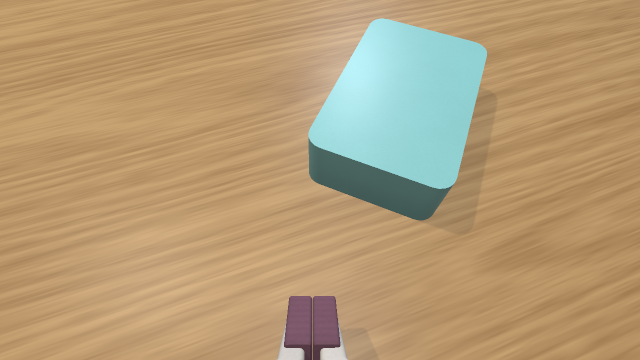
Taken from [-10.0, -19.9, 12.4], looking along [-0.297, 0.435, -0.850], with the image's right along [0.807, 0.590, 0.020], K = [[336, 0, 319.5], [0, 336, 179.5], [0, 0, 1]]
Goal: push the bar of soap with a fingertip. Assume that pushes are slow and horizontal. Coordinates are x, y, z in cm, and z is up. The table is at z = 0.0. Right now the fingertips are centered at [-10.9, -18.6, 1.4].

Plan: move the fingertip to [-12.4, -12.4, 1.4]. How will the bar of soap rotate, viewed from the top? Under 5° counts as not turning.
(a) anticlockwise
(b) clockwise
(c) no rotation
c

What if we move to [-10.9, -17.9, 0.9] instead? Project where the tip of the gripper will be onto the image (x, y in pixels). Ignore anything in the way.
[324, 309]

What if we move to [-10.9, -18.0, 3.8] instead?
[326, 289]
